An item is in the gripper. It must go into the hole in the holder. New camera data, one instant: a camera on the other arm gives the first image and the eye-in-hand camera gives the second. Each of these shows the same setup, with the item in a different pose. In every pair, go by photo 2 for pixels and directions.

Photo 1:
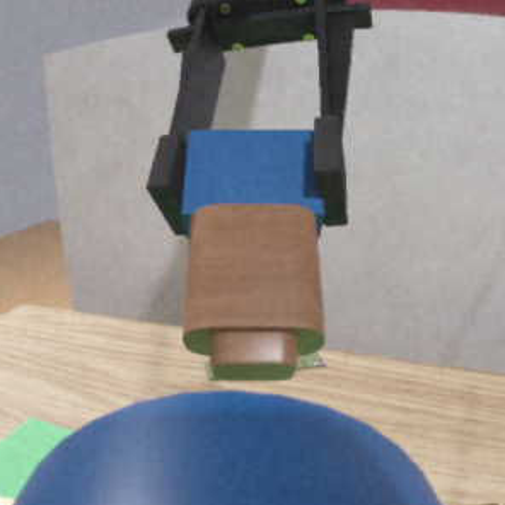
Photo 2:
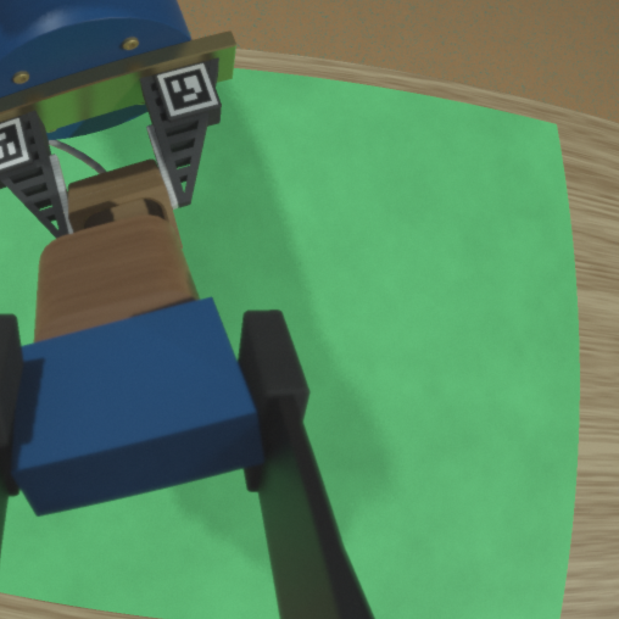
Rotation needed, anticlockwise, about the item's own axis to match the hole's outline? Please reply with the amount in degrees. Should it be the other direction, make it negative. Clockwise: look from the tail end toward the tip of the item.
2
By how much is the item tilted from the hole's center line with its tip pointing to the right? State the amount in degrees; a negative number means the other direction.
0
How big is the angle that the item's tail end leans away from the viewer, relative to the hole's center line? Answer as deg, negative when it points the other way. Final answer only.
0
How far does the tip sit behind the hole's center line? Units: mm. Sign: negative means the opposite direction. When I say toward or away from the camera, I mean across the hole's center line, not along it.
-1.4
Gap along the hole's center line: 10.5 mm

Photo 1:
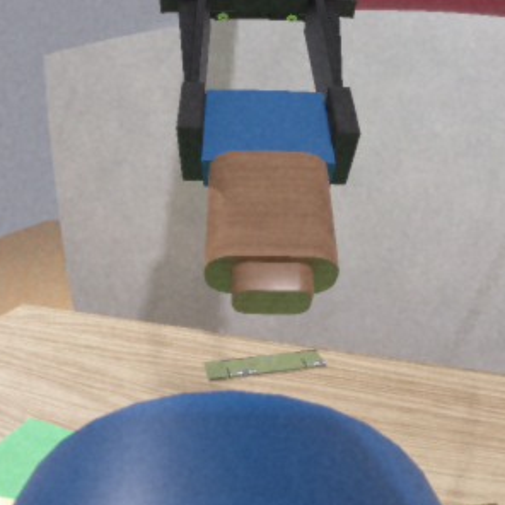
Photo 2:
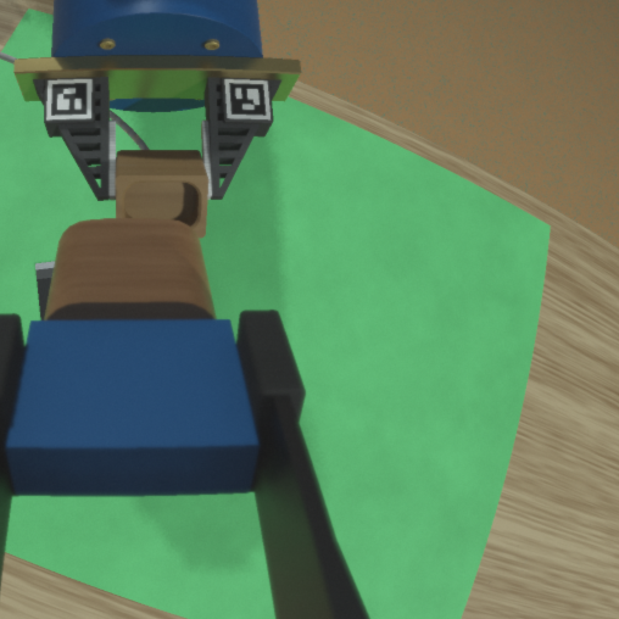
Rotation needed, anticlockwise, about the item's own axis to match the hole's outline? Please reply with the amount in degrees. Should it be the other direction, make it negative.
1
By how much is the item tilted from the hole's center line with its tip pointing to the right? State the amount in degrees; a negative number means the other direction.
0
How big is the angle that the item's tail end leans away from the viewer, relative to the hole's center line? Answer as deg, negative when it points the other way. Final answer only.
0
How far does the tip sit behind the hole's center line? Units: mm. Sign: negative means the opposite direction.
-4.5
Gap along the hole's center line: 29.9 mm

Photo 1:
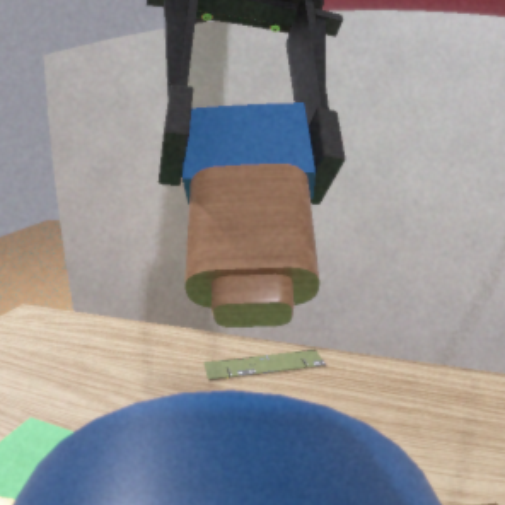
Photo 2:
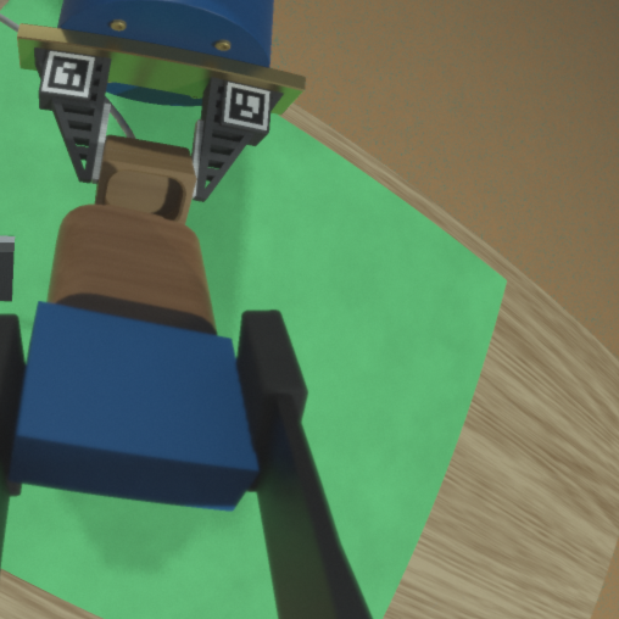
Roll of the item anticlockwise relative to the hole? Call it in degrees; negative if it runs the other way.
-5
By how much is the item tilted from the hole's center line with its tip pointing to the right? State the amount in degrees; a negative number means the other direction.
0
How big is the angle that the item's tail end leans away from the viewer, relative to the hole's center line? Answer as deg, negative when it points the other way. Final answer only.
2
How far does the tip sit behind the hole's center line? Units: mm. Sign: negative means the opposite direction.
-2.9
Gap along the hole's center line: 26.9 mm
